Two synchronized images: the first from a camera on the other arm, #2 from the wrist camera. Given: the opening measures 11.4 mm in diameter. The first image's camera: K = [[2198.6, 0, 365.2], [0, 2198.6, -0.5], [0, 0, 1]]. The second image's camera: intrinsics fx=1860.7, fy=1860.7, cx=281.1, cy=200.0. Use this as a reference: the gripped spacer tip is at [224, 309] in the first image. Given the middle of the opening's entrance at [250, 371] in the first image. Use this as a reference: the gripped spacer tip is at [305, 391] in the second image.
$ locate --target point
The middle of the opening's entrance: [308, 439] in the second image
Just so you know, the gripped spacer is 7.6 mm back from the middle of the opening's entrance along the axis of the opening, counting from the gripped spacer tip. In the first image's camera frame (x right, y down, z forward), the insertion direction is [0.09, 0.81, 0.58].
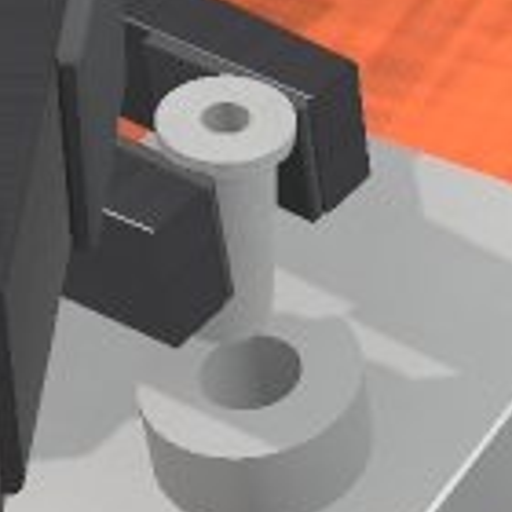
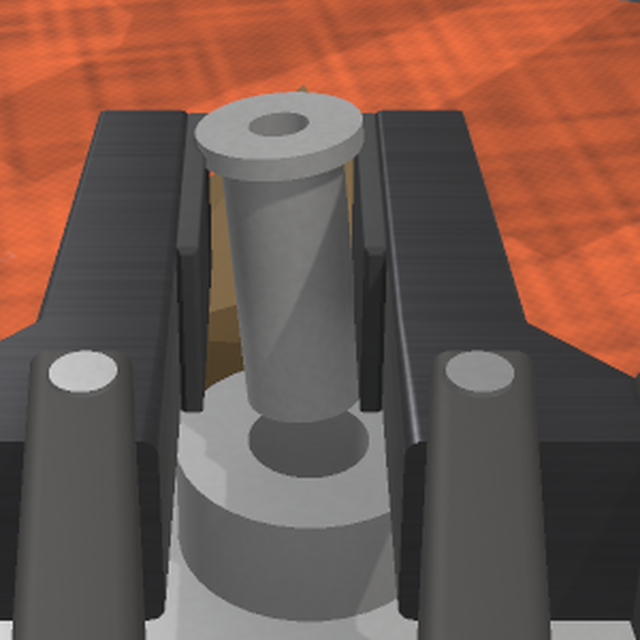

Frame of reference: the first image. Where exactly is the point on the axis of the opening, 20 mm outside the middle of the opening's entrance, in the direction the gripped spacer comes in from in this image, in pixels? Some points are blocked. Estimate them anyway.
[225, 235]
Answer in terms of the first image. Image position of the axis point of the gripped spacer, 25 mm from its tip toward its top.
[225, 128]
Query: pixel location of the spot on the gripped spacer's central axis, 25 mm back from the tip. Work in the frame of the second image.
[280, 138]
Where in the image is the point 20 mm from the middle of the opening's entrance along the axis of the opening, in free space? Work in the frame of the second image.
[310, 259]
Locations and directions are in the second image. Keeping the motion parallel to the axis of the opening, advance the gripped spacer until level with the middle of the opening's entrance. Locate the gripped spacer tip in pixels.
[304, 457]
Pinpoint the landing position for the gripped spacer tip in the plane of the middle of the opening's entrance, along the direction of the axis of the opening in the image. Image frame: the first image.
[233, 359]
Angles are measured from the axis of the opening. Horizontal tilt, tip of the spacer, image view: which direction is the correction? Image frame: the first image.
Right
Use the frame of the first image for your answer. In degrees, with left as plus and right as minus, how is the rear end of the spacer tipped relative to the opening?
-8°
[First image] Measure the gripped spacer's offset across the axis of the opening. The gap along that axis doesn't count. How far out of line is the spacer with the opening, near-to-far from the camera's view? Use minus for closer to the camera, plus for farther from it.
+2 mm
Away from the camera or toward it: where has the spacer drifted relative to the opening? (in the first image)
Away from it
